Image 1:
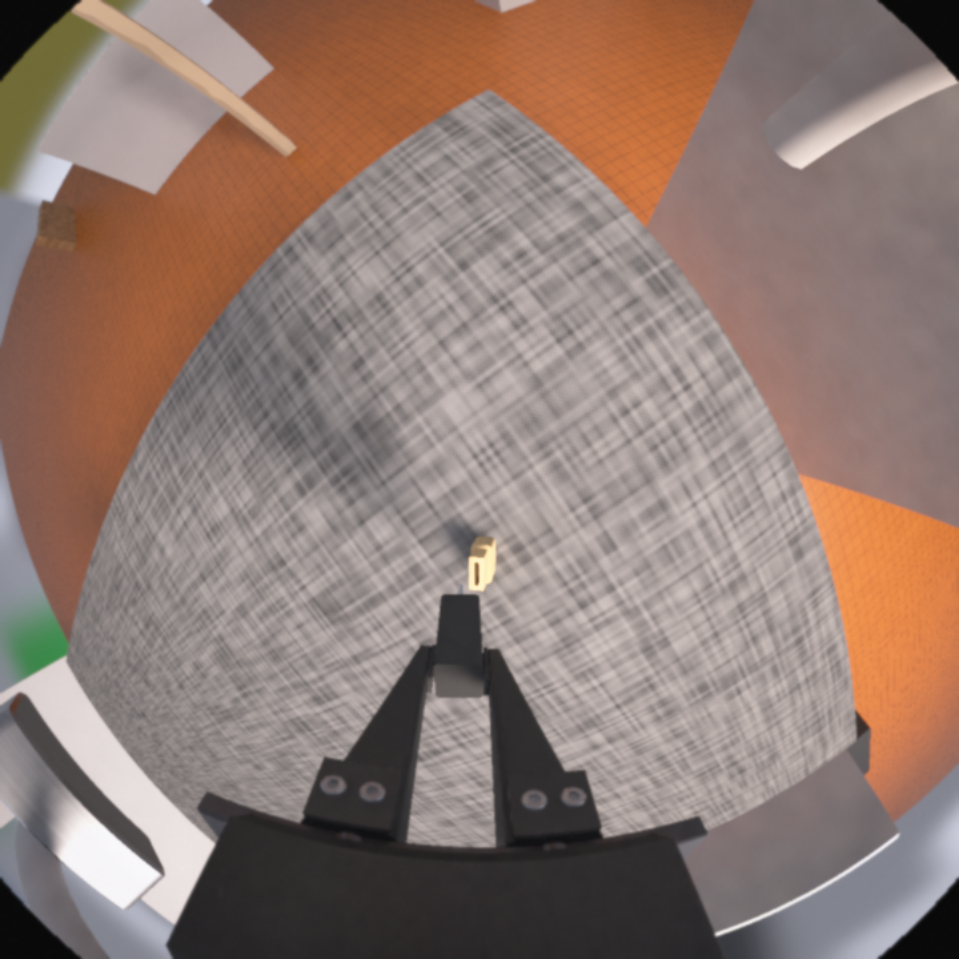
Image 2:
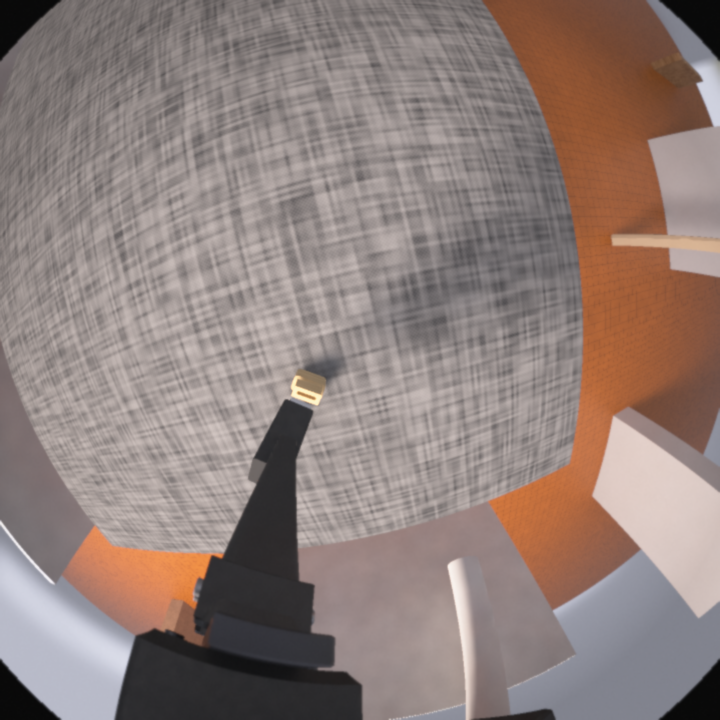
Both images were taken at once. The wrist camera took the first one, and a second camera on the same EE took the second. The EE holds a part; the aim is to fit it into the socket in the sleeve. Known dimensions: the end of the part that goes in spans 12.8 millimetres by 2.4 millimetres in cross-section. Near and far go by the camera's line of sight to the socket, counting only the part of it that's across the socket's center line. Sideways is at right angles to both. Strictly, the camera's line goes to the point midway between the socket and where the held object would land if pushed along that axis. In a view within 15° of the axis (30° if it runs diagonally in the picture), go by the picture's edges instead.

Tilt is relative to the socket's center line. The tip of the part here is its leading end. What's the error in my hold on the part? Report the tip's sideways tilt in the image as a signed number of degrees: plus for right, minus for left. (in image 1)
-12.9°

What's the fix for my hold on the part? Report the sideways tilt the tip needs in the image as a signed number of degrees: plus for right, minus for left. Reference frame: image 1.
12.9°

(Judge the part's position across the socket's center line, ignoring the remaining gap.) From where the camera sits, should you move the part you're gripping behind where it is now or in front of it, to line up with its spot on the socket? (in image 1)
In front

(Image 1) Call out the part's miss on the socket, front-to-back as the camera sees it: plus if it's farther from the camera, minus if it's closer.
+3.9 mm

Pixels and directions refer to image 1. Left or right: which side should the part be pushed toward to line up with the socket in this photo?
right

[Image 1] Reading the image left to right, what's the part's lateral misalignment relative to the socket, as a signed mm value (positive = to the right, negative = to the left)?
-2.4 mm

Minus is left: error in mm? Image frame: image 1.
-2.4 mm
